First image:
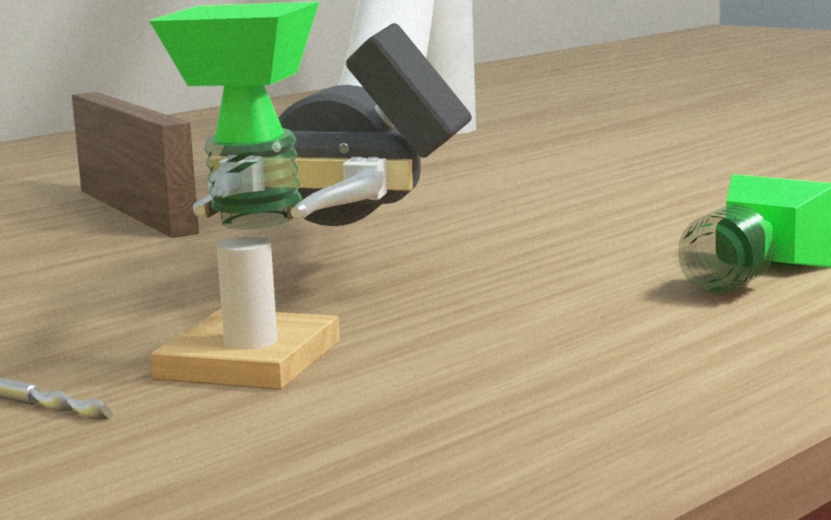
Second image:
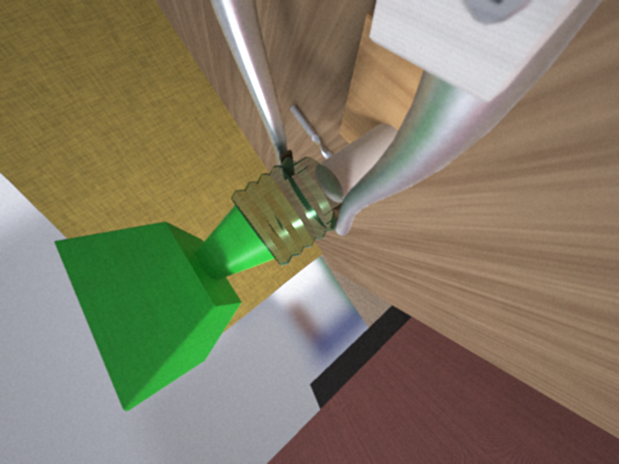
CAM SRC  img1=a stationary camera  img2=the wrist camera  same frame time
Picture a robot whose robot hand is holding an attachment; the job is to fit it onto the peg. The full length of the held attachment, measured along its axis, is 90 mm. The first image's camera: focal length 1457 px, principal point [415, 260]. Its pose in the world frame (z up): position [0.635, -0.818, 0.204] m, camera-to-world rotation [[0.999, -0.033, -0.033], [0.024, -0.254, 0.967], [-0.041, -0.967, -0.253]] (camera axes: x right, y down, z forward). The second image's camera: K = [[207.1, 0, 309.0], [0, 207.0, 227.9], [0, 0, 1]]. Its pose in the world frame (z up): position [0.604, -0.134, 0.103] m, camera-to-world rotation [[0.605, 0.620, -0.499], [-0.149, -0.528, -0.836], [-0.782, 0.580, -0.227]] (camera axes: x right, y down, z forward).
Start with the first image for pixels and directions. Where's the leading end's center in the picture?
[258, 219]

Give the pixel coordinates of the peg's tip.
[243, 243]

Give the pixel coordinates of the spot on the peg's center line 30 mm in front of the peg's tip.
[238, 174]

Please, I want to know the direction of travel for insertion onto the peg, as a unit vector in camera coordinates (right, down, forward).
[0.04, 0.97, 0.25]

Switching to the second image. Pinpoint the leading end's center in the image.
[322, 187]

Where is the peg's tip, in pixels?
[328, 184]

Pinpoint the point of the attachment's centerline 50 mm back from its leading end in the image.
[230, 250]

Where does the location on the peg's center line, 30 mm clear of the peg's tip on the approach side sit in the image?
[282, 216]

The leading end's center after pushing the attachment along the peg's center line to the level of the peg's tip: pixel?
[335, 177]

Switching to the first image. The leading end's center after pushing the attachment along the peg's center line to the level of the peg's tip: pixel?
[259, 238]

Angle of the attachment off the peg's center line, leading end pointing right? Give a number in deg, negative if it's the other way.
2

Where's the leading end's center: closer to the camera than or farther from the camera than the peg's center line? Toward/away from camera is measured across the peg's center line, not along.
Farther

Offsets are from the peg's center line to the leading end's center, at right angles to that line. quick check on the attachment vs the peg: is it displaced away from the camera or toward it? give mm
away from the camera, 7.5 mm

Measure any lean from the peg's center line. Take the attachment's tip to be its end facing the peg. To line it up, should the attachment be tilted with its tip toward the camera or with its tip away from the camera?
Tilt it 2° with its tip toward the camera.

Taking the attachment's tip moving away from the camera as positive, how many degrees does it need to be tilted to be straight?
-2°
